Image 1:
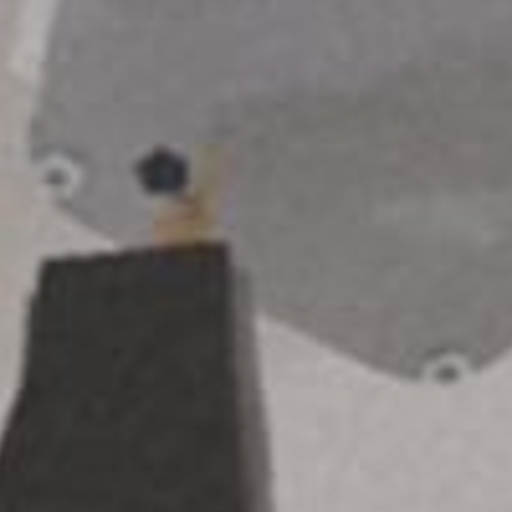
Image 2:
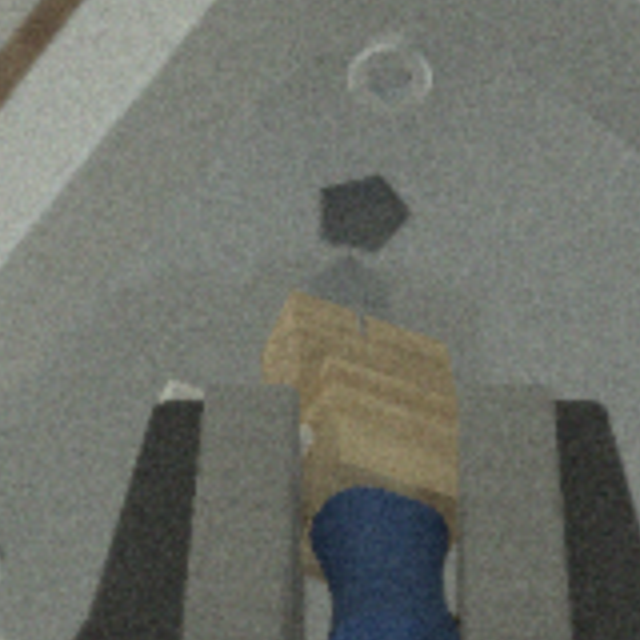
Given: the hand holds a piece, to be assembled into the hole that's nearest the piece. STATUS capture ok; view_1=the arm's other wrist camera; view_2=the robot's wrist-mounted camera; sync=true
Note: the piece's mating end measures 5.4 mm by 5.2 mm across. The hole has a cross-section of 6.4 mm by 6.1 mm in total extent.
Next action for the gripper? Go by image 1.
Tilt the piece's back end 5.0 deg right and 3.2 deg farther from the camera, pivoting on its tip. Twist it 13.0 deg clockwise, as seen from its back end. Shift the piece 2.4 mm left and 0.8 mm closer to the camera. Then slide it straight in.
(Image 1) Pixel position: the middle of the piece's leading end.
x=182, y=211
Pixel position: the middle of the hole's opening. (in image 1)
x=162, y=174
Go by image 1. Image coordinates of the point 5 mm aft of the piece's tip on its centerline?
x=177, y=237
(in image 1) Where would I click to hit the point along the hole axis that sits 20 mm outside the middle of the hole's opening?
x=154, y=288
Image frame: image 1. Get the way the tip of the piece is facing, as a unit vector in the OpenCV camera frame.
[0.12, -0.58, 0.81]
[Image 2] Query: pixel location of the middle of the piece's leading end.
x=345, y=290
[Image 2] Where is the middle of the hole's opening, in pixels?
x=362, y=216
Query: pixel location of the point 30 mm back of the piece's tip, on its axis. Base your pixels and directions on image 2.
x=381, y=552
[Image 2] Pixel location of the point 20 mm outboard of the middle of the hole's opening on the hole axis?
x=363, y=391
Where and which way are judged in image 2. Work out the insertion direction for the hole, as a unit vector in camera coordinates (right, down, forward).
[-0.02, -0.61, 0.79]
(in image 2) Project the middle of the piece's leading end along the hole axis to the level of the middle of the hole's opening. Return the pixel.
x=345, y=243
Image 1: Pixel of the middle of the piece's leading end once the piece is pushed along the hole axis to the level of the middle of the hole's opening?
x=184, y=181
